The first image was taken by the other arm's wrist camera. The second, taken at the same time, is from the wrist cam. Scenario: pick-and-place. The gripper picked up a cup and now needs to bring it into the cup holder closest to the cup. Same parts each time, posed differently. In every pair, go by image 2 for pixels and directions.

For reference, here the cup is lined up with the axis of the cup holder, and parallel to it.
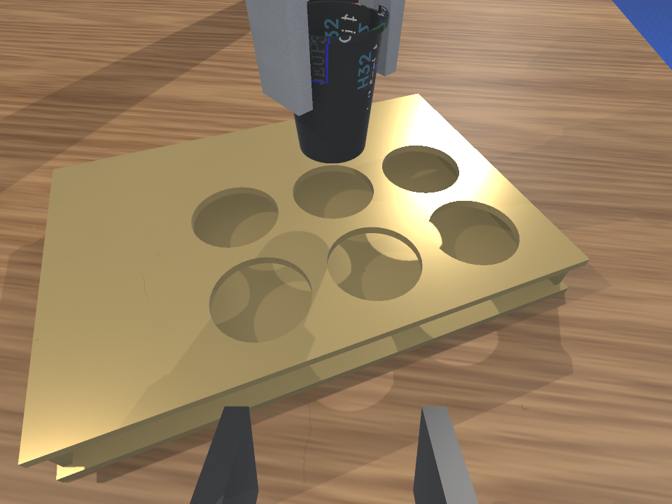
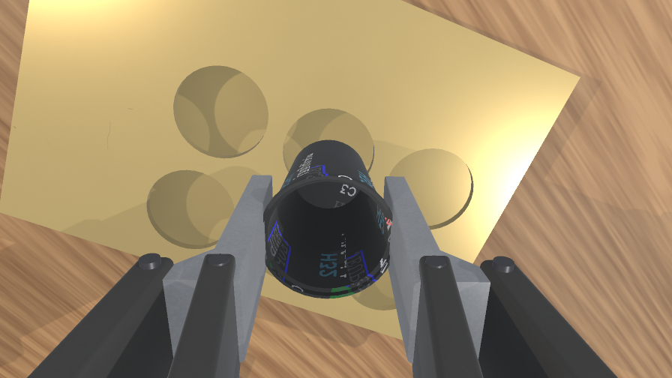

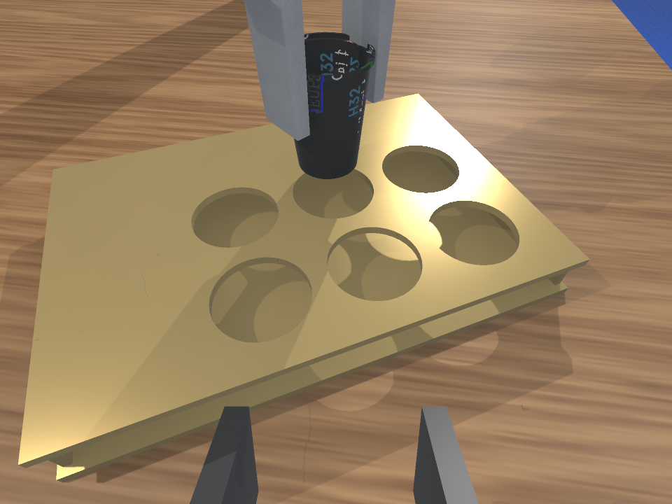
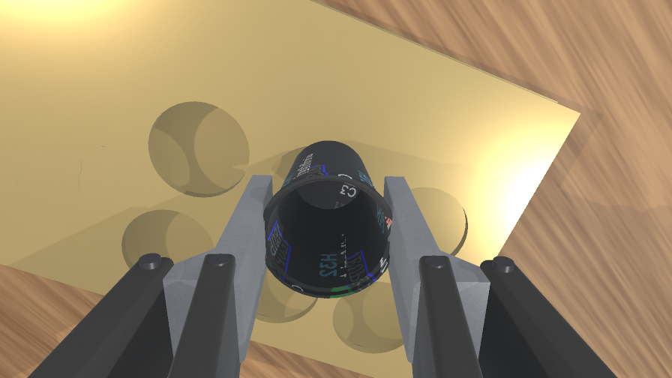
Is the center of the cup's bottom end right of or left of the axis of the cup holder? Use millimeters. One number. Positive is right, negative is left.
5.6

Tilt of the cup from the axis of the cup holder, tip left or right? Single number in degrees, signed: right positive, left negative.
0

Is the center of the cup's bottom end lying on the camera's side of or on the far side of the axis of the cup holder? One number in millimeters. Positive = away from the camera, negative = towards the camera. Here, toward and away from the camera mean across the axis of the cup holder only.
-11.0

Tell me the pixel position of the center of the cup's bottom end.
(328, 176)

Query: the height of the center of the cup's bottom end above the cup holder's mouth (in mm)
9.3 mm

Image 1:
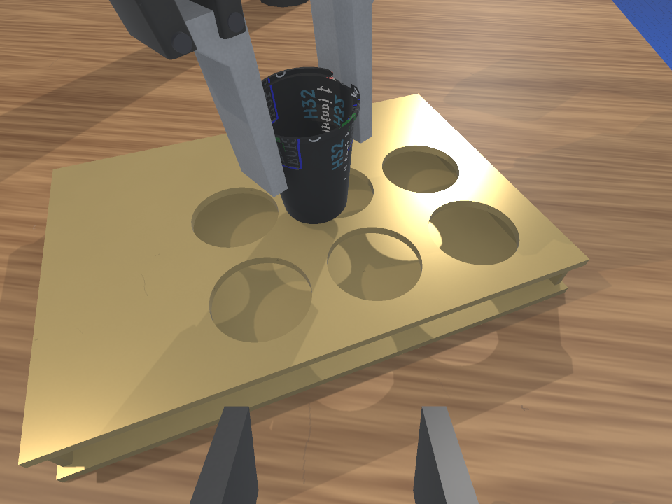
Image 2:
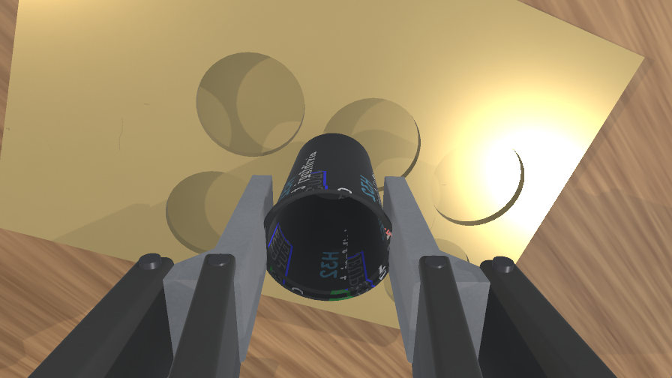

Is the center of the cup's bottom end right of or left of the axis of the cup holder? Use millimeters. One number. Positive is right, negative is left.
-16.6

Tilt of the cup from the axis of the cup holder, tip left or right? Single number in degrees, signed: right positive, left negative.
7

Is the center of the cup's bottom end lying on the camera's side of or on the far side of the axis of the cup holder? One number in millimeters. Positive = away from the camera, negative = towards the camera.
0.7

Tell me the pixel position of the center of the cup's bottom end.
(333, 167)

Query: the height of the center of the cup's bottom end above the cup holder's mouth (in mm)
7.1 mm

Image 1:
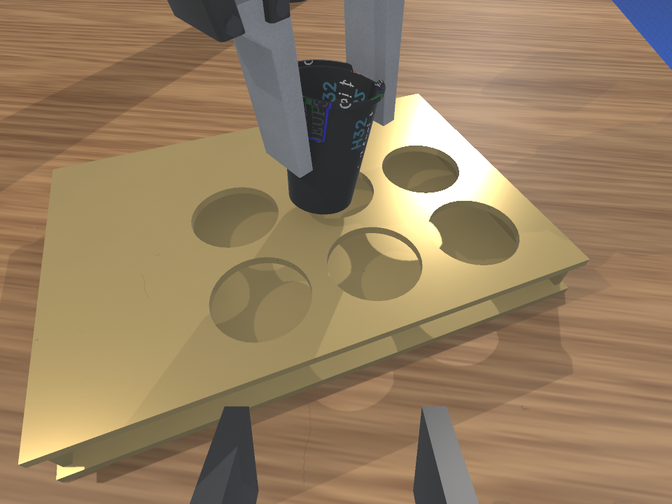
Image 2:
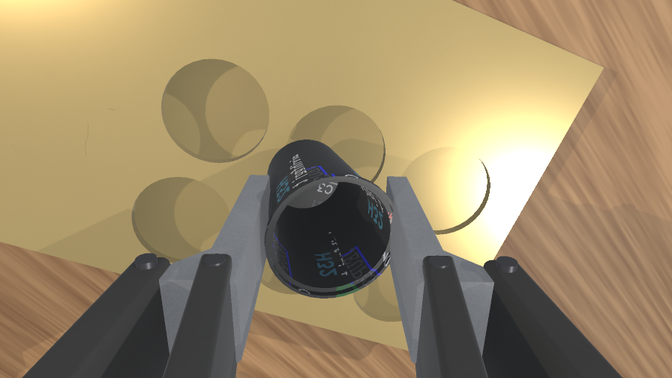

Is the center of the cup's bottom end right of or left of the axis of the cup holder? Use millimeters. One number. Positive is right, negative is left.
-13.5

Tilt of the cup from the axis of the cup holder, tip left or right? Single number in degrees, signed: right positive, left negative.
-8

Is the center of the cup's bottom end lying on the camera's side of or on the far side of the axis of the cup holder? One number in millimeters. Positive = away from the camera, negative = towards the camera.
3.8

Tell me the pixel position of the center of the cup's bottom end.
(304, 175)

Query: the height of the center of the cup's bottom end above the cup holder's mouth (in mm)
8.3 mm
